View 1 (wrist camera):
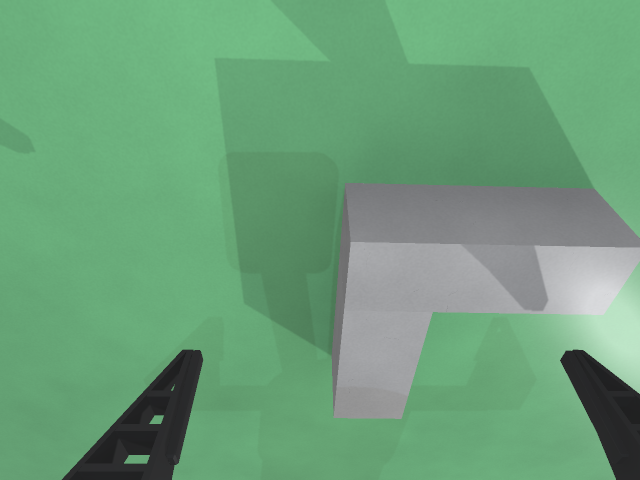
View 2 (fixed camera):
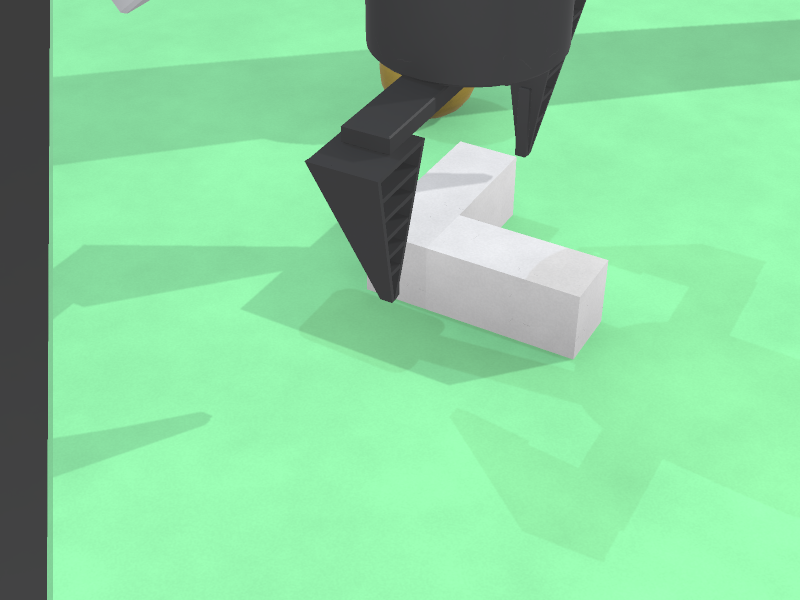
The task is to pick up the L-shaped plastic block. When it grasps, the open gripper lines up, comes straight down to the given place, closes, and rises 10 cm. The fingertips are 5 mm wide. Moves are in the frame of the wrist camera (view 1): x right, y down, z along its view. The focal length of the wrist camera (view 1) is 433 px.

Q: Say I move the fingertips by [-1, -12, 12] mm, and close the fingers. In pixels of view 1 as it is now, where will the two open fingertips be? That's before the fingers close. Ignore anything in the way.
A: [210, 305] and [537, 306]

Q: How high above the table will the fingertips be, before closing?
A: 19 mm

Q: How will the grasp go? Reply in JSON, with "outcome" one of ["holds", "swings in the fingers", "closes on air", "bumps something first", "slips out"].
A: {"outcome": "holds"}

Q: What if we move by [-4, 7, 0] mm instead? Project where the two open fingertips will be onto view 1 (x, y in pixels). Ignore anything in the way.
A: [188, 379] and [547, 379]

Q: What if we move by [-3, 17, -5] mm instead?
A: [185, 423] and [560, 423]

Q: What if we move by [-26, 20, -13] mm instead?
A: [85, 449] and [487, 449]

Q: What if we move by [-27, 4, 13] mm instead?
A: [124, 356] and [449, 356]

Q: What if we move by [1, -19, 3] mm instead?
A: [209, 284] and [560, 285]
